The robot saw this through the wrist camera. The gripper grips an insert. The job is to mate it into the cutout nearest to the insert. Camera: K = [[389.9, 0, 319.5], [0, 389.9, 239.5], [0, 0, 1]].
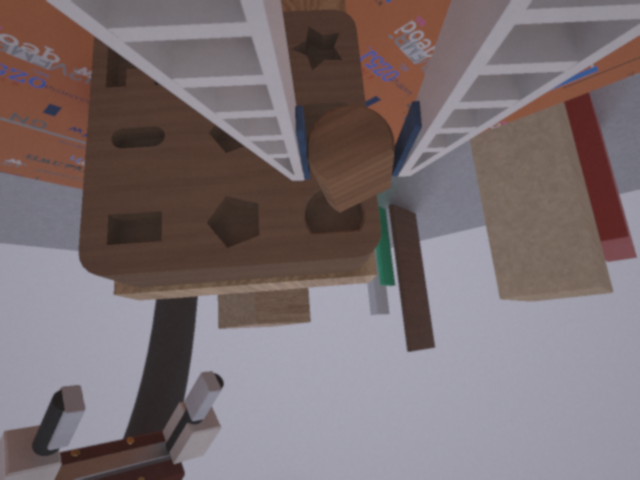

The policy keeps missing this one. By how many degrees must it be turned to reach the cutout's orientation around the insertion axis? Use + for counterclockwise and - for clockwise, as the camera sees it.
-20°
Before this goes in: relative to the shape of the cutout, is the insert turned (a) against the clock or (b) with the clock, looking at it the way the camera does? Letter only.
a
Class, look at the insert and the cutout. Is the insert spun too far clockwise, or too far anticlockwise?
anticlockwise
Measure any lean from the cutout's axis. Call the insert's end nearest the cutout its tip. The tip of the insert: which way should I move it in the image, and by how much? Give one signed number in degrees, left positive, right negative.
8°
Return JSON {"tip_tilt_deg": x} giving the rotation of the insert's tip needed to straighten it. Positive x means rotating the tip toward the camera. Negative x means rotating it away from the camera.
{"tip_tilt_deg": 7}
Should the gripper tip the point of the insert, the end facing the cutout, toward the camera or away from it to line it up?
Toward the camera
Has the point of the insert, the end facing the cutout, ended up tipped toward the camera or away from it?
Away from it
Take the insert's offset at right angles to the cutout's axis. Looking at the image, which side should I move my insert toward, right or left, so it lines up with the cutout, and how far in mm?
Left, 6 mm
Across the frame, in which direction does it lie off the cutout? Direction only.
right
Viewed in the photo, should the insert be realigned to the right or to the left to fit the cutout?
Left
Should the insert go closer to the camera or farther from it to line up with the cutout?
Closer
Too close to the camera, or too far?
Too far.
